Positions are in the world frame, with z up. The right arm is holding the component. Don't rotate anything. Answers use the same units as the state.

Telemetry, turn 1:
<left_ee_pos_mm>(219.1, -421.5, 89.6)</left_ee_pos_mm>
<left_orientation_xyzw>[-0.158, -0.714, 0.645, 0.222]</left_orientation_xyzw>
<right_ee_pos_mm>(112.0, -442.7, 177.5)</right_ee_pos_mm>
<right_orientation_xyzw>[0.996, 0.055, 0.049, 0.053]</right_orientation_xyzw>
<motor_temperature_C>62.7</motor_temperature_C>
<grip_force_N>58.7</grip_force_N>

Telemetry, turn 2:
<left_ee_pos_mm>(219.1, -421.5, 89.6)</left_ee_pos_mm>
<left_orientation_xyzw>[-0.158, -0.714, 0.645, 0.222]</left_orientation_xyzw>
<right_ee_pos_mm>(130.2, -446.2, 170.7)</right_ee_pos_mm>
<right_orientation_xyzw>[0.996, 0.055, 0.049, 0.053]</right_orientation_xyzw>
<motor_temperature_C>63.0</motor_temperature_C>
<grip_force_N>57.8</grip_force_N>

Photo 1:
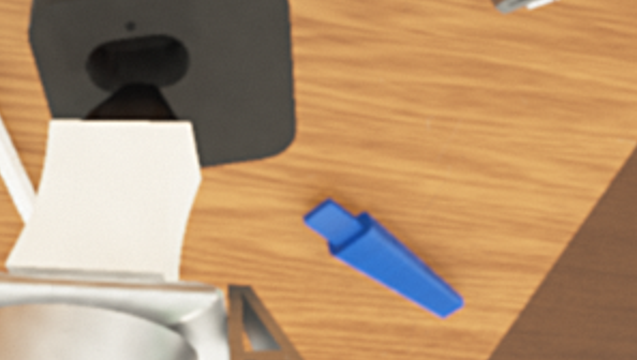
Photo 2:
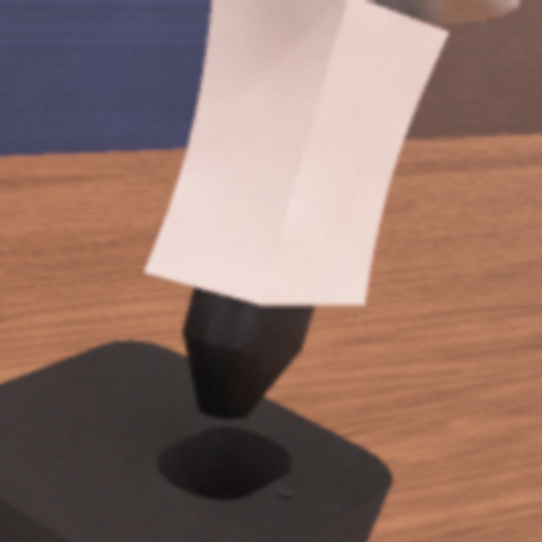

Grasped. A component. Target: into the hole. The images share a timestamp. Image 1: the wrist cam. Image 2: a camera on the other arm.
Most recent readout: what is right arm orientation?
[0.996, 0.055, 0.049, 0.053]
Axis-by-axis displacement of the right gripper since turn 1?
(18.2, -3.5, -6.8)
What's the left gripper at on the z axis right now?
89.6 mm
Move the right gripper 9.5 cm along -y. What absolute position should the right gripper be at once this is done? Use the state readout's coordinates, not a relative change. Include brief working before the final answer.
Now at (130.2, -446.2, 170.7)
Move by (0.0, -95.0, 0.0)
x: 130.2 + 0.0 = 130.2
y: -446.2 - 95.0 = -541.2
z: 170.7 + 0.0 = 170.7
So: (130.2, -541.2, 170.7)
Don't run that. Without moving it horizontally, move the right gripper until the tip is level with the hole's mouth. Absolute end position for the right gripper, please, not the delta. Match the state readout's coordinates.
(130.2, -446.2, 164.3)
